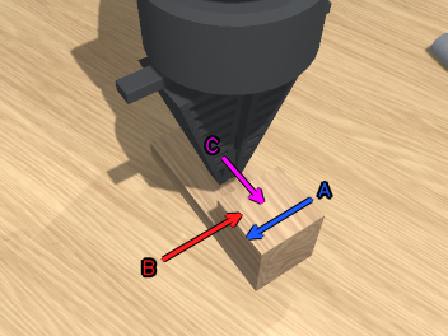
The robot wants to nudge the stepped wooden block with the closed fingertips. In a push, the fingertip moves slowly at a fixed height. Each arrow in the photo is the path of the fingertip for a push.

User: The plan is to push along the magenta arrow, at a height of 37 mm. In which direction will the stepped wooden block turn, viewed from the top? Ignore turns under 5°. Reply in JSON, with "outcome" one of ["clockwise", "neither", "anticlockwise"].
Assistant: {"outcome": "neither"}
